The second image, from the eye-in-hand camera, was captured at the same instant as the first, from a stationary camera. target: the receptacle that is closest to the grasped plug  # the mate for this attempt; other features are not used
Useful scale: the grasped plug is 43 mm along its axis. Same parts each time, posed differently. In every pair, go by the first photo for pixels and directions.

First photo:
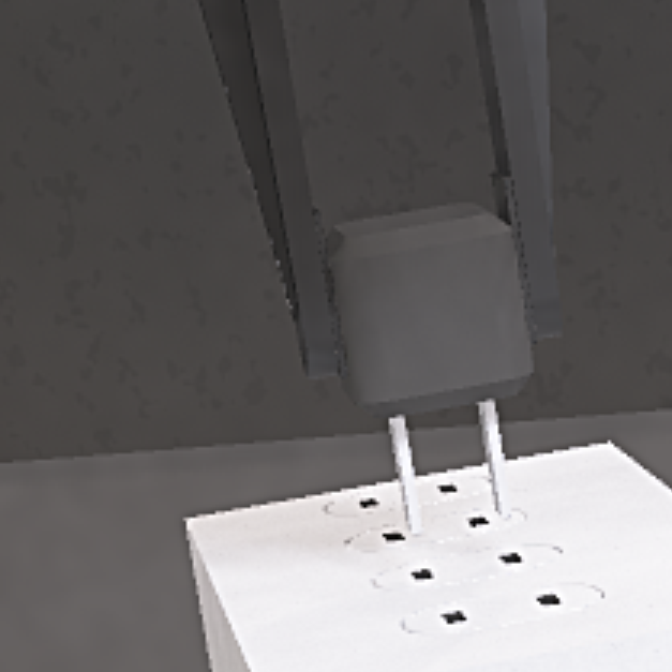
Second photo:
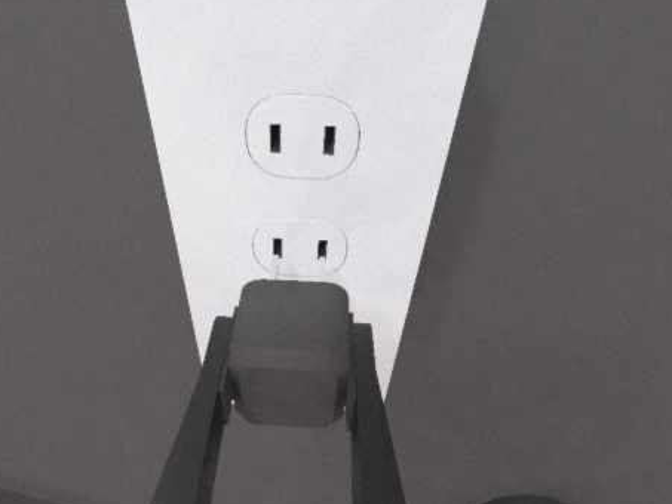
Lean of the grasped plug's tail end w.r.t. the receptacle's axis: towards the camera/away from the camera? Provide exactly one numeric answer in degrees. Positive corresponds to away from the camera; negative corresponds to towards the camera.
0.0
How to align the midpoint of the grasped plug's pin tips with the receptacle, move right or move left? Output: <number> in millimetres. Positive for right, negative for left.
0.0
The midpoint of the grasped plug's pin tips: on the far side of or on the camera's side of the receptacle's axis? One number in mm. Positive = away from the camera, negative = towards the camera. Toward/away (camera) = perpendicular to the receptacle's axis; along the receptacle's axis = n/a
0.0
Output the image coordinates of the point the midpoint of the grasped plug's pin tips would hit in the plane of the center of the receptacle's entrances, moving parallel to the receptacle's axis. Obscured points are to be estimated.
[466, 566]
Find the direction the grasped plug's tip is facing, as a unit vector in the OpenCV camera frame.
[0.16, 0.97, 0.16]

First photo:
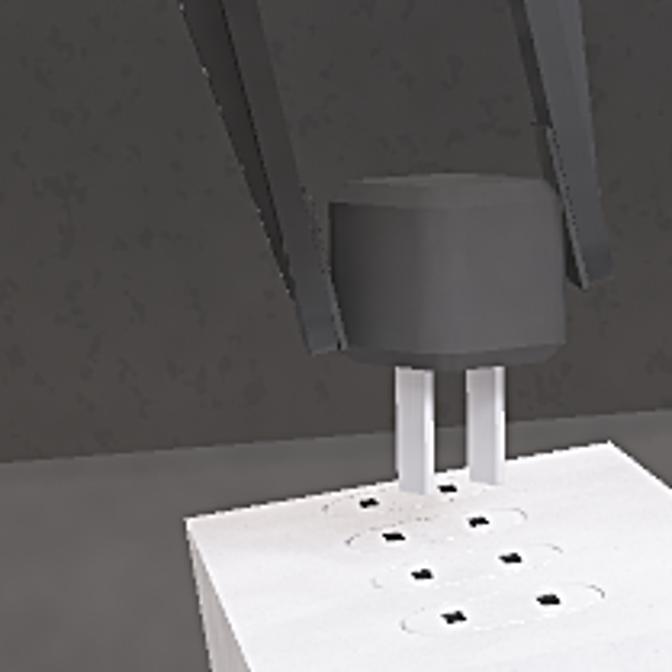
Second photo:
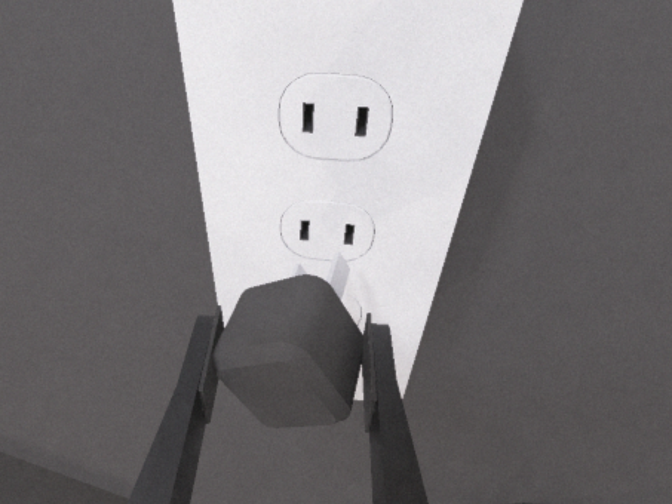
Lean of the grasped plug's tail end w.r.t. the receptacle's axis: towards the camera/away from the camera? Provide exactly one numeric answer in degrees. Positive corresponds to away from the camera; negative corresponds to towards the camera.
1.2
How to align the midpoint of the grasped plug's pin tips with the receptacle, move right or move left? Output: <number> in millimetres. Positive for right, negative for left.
0.3
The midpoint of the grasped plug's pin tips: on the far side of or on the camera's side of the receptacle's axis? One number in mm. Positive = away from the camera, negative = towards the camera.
3.0
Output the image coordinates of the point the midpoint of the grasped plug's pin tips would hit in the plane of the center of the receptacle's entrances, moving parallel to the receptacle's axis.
[464, 563]
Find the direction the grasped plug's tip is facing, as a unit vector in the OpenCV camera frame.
[0.02, 0.99, 0.14]

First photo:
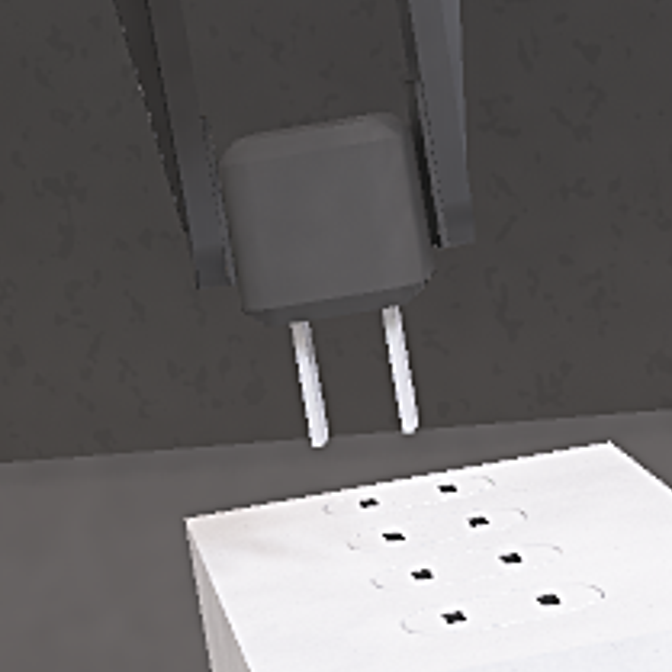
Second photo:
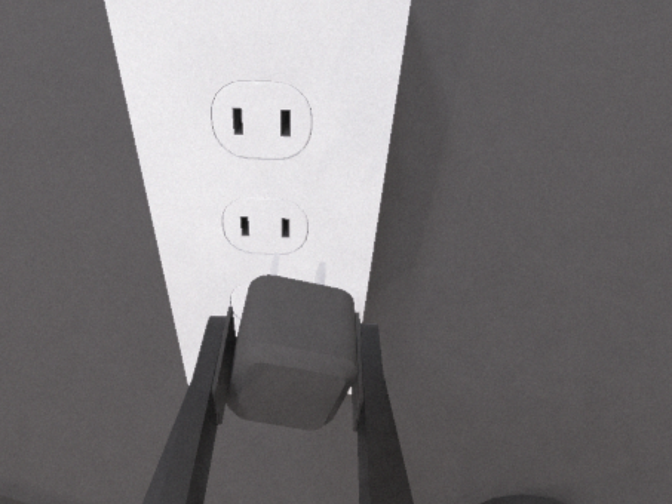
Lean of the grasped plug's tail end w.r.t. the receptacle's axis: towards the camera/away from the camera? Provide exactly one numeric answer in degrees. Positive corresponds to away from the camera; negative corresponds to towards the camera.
1.9
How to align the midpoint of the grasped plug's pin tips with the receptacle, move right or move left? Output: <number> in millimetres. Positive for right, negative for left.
10.8
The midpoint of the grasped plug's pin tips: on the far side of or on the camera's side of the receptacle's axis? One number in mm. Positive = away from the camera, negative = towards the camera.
-3.9
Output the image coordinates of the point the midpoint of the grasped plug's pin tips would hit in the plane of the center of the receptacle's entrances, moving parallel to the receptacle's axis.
[390, 584]
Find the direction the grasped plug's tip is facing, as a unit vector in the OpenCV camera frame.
[0.17, 0.98, 0.13]

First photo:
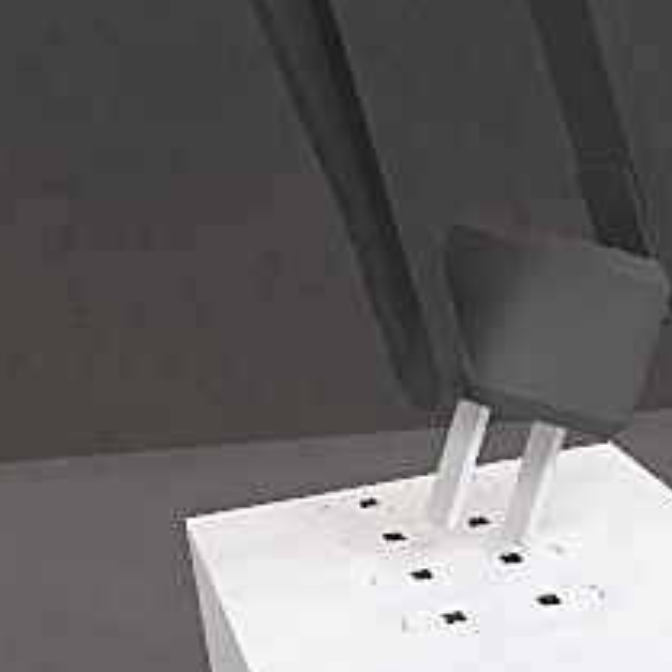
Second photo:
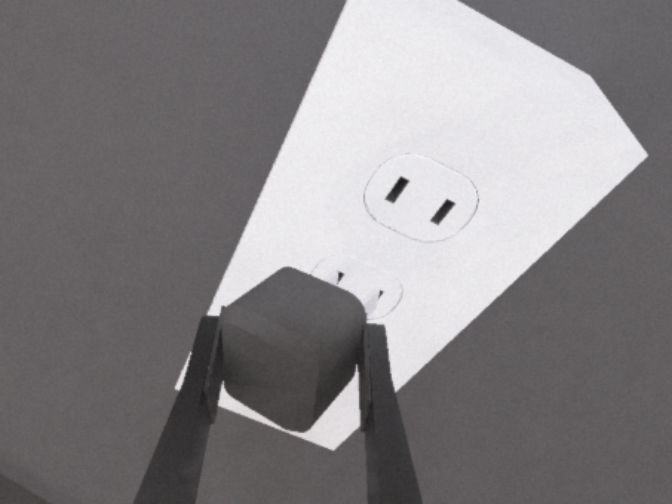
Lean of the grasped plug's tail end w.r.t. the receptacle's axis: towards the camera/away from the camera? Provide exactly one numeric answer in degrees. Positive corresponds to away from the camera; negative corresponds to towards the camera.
4.4
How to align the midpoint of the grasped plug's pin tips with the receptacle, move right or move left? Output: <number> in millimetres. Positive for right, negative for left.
-2.1
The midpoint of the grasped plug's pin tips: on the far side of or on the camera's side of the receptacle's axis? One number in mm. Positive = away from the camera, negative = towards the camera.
-4.3
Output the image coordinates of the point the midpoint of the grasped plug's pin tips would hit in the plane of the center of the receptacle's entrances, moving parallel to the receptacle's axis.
[482, 569]
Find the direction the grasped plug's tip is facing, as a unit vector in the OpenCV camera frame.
[-0.28, 0.96, 0.08]
